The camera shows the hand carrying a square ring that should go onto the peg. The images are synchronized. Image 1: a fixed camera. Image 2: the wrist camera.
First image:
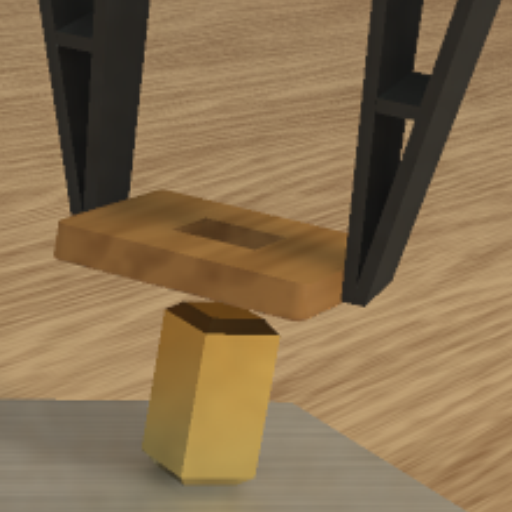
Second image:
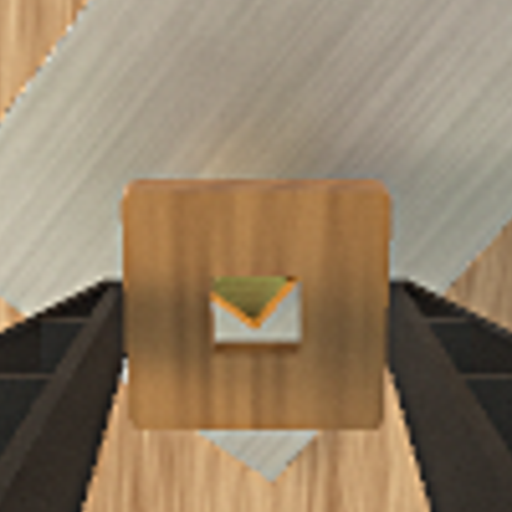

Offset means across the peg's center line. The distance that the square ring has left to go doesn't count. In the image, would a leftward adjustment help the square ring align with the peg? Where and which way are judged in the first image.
No

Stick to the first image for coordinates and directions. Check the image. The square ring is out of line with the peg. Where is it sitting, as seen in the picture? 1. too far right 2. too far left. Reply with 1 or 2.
2
